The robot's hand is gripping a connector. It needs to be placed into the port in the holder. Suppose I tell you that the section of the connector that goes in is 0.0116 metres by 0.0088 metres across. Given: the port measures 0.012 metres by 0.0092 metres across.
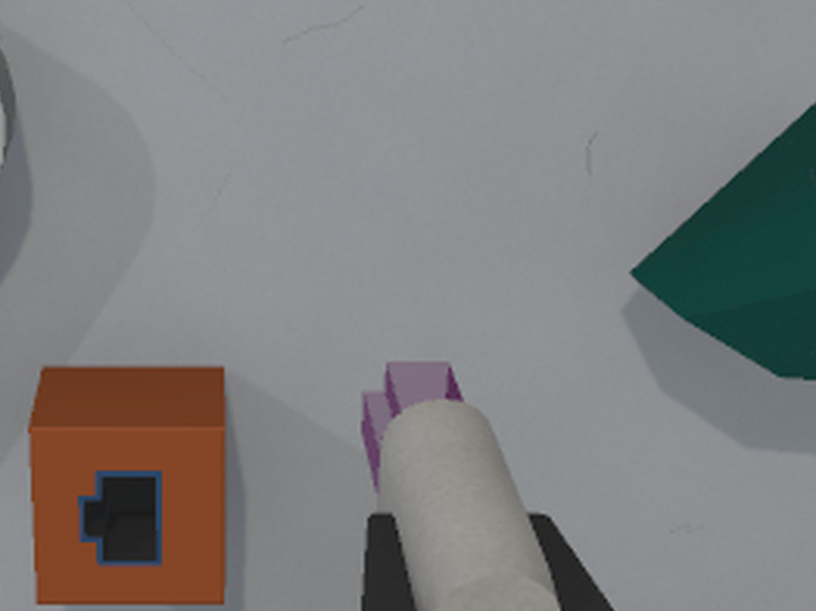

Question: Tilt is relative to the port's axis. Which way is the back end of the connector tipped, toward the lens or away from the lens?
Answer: Away from the lens
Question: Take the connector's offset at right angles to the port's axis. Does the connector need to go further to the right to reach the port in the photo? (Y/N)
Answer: N
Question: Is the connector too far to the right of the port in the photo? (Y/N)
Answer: Y
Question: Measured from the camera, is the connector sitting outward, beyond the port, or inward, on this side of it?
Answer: Inward
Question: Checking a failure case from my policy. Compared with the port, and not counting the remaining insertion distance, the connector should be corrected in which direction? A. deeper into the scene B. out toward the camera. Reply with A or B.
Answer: A
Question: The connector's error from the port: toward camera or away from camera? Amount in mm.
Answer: Toward camera, 24 mm.
